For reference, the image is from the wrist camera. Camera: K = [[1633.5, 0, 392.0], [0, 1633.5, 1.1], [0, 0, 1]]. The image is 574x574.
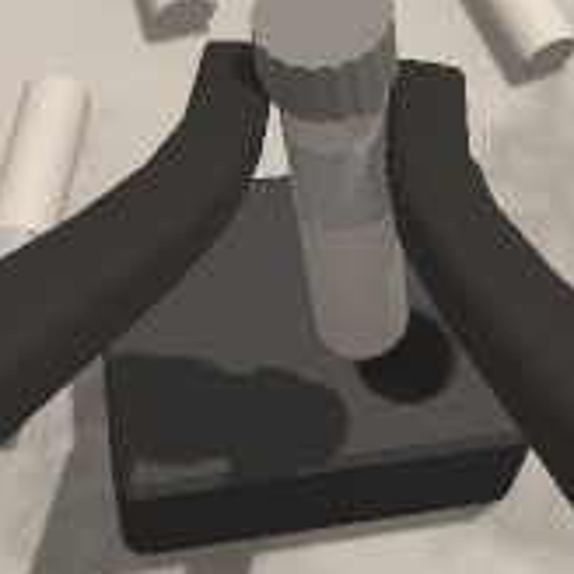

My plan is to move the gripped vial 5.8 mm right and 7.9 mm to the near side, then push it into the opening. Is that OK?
Not yet. That move goes the wrong way. Tilt the gripped vial's top 9.8° right and 6.1° to the near side, pivoting on its leading end. Shift the gripped vial 5.8 mm right and 7.9 mm to the far side. Then slide it straight in.

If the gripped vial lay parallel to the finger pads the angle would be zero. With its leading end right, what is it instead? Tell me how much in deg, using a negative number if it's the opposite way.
+9.0
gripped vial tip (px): [362, 321]
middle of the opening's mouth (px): [405, 354]
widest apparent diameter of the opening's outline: 97 px
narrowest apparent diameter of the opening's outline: 90 px
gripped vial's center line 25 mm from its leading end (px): [345, 191]
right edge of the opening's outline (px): [452, 364]
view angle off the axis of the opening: 23.0°
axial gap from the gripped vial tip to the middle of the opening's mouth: 24.8 mm
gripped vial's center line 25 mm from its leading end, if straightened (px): [381, 221]
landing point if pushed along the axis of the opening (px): [347, 401]
